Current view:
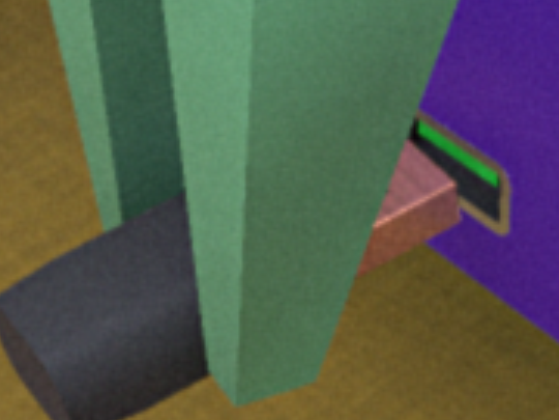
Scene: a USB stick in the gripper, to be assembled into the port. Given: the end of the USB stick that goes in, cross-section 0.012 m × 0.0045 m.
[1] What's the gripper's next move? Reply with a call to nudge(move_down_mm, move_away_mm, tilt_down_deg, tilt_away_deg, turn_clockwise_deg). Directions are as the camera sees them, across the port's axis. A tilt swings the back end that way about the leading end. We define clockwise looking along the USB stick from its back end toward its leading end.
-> nudge(1.2, 0.1, 0, -10, 1)
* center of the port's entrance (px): (450, 165)
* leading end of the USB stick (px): (418, 164)
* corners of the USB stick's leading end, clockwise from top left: (376, 108), (456, 181), (462, 222), (382, 149)
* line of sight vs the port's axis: 58.6°
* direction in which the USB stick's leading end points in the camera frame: [0.84, -0.43, 0.32]
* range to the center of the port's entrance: 19.5 cm
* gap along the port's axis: 2.7 mm
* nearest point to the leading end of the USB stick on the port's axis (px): (425, 178)
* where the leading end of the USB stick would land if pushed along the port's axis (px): (443, 151)
